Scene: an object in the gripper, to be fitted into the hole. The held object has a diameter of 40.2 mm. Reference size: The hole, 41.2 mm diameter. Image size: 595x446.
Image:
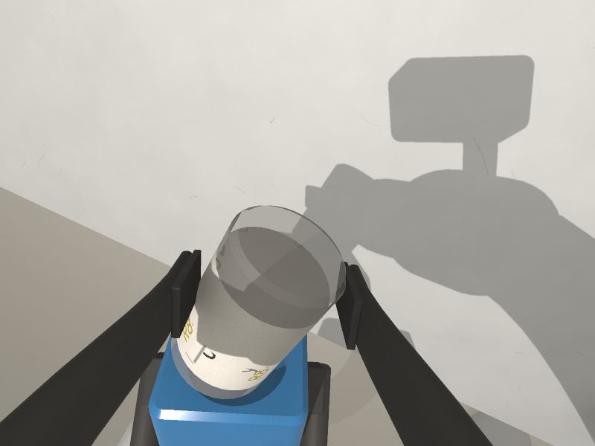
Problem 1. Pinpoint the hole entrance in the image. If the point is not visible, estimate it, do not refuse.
(238, 356)

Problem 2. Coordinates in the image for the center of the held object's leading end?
(221, 349)

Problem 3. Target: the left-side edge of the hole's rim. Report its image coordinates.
(187, 359)

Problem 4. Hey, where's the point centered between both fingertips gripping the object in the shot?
(270, 276)

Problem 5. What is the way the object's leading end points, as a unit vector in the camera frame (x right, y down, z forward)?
[-0.47, 0.68, 0.56]

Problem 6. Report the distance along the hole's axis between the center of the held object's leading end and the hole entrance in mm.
7.7 mm

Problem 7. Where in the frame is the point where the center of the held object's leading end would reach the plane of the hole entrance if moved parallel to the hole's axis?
(221, 359)

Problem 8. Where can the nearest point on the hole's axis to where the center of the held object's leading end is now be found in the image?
(238, 345)

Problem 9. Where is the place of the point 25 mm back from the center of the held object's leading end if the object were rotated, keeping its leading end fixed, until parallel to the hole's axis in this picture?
(220, 309)

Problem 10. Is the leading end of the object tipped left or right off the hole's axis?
left

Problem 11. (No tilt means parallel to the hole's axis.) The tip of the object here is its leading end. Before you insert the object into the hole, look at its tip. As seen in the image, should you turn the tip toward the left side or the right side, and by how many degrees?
The right side, 21 degrees

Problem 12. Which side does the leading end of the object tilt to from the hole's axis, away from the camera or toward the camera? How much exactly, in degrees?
4 degrees away

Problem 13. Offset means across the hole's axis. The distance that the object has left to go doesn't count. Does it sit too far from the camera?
No.

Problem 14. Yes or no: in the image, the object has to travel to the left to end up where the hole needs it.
No

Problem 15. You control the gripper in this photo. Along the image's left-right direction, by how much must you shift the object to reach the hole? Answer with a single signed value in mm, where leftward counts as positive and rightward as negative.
-6.8 mm

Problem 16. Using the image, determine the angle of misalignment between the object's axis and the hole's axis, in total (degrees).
22
